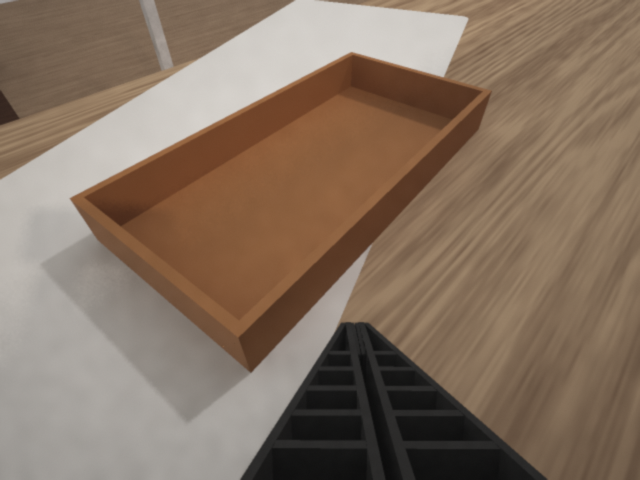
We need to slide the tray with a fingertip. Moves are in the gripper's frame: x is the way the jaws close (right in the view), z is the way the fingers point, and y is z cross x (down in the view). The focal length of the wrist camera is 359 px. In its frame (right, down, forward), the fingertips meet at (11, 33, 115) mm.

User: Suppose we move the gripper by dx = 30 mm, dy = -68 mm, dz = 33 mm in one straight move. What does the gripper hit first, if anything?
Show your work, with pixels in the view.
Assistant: Path of the gripper's tip: (354, 341) to (428, 132)
Height above the table: 14 mm to 49 mm
Nothing is in the way.
Answer: Nothing
